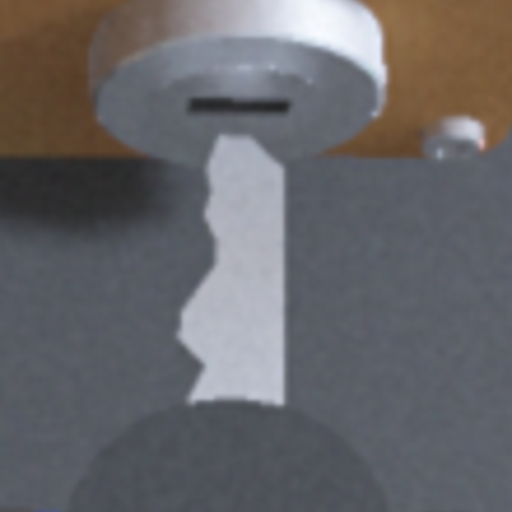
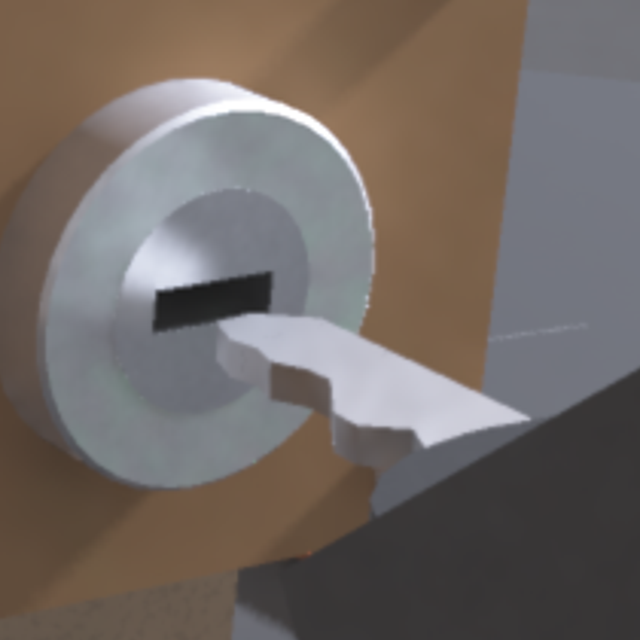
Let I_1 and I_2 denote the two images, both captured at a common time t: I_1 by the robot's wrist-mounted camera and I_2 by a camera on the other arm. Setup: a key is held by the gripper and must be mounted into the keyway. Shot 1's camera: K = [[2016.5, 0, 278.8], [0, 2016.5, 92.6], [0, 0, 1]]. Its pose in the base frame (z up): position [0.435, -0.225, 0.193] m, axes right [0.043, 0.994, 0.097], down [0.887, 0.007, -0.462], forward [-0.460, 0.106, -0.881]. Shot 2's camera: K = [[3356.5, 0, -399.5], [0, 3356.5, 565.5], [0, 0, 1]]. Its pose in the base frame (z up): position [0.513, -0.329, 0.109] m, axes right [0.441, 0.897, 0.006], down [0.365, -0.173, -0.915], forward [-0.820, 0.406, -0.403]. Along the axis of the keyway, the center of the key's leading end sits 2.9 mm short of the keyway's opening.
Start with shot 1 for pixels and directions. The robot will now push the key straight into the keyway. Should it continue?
Not yet. Tilt the key's tail end 2.5° right and 2.3° to the far side, pivoting on its tip. Twist it 4.0° clockwise, as seen from its tail end. Shift the key 0.5 mm right and 1.2 mm to the near side. Then guide it straight in.
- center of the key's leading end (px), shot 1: [233, 142]
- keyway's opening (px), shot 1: [238, 106]
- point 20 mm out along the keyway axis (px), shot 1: [247, 329]
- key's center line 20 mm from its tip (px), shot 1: [230, 365]
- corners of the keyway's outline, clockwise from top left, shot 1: [188, 98], [291, 98], [288, 113], [186, 113]
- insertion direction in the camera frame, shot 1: [-0.04, -0.89, 0.46]
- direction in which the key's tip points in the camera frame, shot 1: [0.00, -0.87, 0.50]
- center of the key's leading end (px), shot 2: [233, 336]
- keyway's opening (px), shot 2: [212, 302]
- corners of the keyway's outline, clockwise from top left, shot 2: [154, 290], [273, 270], [269, 313], [151, 334]
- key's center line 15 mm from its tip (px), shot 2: [383, 411]
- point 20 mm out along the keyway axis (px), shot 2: [425, 410]
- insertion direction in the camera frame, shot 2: [-0.44, -0.36, 0.82]
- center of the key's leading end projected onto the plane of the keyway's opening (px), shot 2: [205, 321]
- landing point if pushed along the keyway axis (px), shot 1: [232, 112]
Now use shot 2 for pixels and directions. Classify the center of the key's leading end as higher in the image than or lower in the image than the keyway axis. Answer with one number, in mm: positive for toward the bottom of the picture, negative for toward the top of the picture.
1.3
